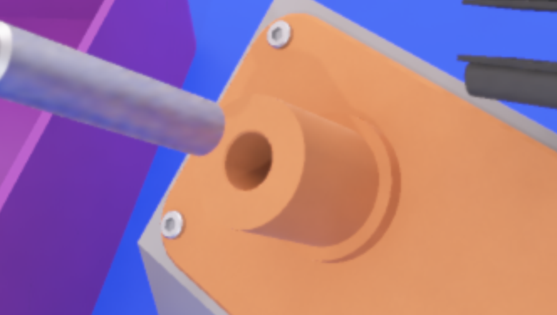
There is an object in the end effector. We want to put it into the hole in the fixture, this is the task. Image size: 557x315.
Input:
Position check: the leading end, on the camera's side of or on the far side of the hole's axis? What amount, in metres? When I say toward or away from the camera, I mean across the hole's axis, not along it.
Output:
0.0021 m to the camera's side
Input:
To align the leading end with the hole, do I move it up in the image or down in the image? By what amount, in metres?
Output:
0.0022 m down
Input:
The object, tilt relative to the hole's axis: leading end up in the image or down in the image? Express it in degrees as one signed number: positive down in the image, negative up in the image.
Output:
0
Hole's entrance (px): [247, 160]
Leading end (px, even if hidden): [206, 129]
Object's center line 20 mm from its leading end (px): [83, 88]
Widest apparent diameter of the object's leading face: 45 px
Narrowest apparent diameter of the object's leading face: 34 px
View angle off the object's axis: 42°
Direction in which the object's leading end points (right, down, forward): [0.55, 0.26, 0.79]
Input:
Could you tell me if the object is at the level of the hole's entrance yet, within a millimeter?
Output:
No
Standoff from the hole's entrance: 0.0119 m
